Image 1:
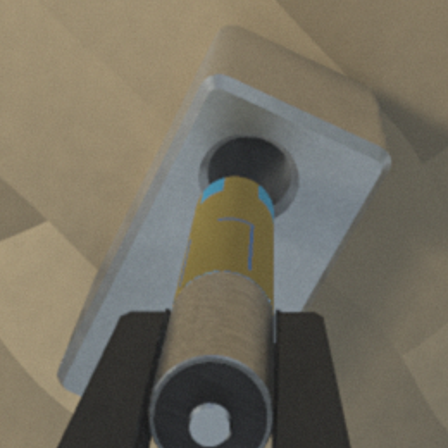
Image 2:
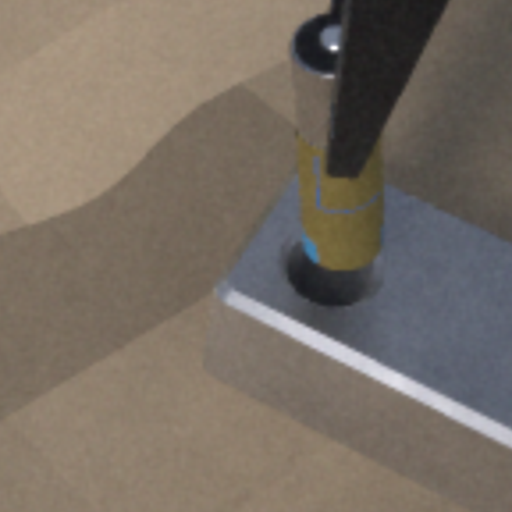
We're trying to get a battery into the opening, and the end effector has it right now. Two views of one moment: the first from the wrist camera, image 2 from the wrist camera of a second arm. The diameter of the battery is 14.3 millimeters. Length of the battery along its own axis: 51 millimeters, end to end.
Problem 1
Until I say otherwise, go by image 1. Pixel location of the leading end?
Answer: (234, 214)

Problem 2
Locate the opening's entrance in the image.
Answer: (248, 179)

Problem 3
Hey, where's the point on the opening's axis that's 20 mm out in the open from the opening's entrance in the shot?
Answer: (239, 247)

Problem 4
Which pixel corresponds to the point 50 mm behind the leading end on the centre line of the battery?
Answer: (210, 418)

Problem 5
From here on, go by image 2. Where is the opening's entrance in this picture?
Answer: (331, 264)

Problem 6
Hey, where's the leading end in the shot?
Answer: (343, 239)

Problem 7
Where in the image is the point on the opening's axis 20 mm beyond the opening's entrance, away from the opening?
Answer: (348, 199)

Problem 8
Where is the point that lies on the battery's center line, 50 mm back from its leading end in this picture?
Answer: (335, 42)

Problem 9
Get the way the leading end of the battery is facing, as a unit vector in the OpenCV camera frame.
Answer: [0.14, 0.62, 0.77]

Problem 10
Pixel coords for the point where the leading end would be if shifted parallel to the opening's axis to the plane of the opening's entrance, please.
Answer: (334, 273)

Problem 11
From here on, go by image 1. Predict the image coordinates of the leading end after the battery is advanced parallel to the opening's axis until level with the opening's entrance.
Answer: (239, 181)

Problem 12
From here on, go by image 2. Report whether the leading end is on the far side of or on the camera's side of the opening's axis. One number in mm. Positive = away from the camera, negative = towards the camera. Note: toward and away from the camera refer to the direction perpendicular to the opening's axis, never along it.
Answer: -1.6

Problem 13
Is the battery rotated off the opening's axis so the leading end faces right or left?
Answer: right
